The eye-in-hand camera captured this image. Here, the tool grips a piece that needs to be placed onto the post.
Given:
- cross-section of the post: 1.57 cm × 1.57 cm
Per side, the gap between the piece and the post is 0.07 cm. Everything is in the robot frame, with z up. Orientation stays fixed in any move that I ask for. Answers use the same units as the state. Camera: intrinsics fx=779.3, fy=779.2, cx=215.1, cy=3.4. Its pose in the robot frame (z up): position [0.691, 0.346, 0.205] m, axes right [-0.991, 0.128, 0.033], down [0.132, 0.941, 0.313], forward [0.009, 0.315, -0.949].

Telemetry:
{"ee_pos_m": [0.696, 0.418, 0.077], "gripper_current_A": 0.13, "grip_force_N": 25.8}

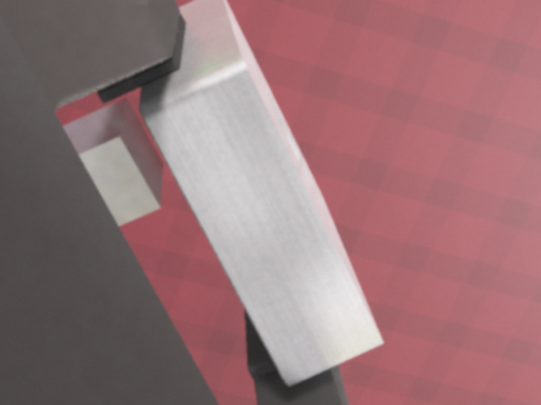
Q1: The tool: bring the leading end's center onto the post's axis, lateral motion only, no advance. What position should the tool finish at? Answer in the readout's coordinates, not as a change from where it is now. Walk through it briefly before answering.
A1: Now at [0.696, 0.418, 0.077]
Move by [0.002, -0.007, -0.008]
x: 0.696 + 0.002 = 0.698
y: 0.418 - 0.007 = 0.411
z: 0.077 - 0.008 = 0.069
Answer: [0.698, 0.411, 0.069]
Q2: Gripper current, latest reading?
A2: 0.13 A
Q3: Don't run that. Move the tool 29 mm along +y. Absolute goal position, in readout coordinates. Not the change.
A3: [0.696, 0.447, 0.077]
